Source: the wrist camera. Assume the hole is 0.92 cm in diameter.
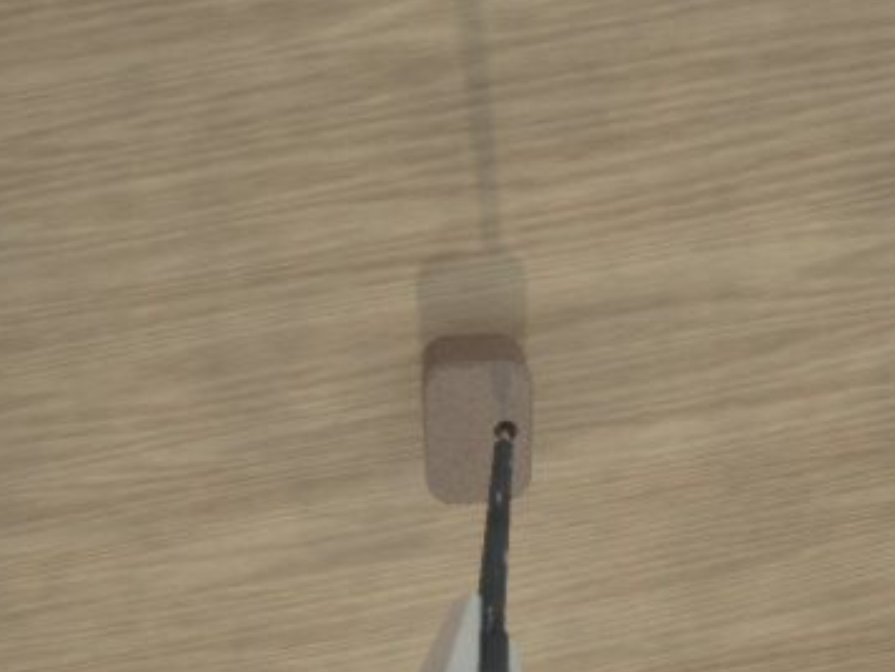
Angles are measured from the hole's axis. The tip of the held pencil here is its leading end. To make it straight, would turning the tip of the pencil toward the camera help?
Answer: Yes
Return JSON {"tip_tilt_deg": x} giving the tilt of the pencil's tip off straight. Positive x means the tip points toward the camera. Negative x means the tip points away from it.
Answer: {"tip_tilt_deg": -4.8}
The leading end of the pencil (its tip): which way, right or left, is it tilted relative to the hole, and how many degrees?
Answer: Right, 6.1°
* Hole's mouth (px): [505, 431]
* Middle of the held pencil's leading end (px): [505, 430]
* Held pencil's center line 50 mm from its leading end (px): [500, 490]
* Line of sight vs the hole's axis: 26.5°
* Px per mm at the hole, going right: 2.6
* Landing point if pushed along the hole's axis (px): [504, 428]
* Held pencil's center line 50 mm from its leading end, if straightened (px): [519, 498]
